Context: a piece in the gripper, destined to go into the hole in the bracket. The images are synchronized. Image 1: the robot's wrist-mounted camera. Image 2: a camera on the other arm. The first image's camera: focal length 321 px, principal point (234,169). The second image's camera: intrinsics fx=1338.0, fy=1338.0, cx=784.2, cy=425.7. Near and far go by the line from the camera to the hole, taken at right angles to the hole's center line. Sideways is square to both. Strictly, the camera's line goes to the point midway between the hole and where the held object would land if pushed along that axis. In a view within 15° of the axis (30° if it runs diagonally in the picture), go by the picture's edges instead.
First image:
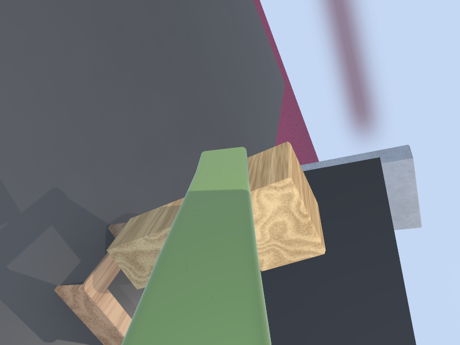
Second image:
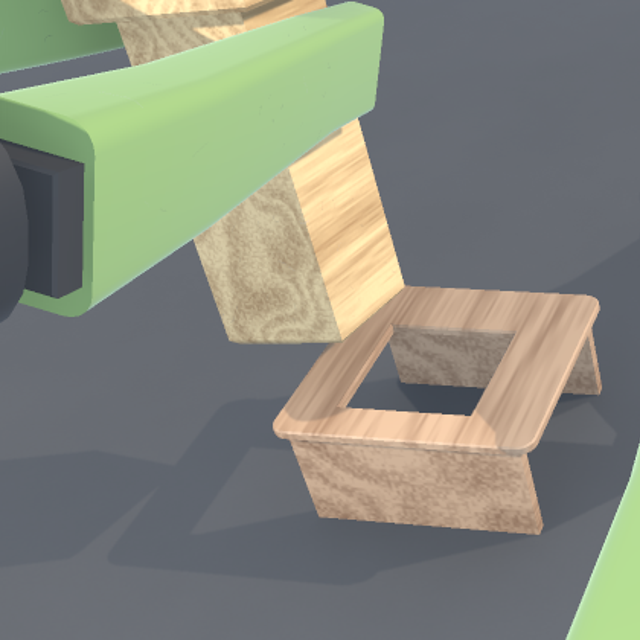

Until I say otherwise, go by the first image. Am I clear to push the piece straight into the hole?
Not yet. Swing the piece's back end 11.2 deg down in the image and 3.1 deg closer to the camera, pivoting on its tip. Roll it 3.5 deg counterclockwise, as seen from its back end. Shift the piece 17.5 mm down in the image and 16.2 mm farther from the camera. Then slide it straight in.
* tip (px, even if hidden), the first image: (132,253)
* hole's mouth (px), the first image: (136,284)
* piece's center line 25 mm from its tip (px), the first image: (168,240)
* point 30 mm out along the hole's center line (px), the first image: (176,282)
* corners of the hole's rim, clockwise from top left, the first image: (136,247), (159,280), (135,323), (107,288)
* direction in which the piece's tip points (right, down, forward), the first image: [-0.88, 0.35, 0.31]
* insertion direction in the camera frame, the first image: [-0.89, 0.18, 0.42]
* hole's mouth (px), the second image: (429,367)
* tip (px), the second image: (320,317)
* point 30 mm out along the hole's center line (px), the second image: (398,256)
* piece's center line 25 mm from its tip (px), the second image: (288,213)
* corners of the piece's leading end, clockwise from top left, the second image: (238,343), (302,294), (399,293), (341,343)
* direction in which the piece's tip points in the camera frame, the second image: [0.12, 0.87, 0.48]
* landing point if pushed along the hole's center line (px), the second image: (334,358)
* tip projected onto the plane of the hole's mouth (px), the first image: (116,254)
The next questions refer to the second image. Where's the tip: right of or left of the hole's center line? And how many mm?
19.5 mm left
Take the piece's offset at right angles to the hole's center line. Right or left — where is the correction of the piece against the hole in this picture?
Right
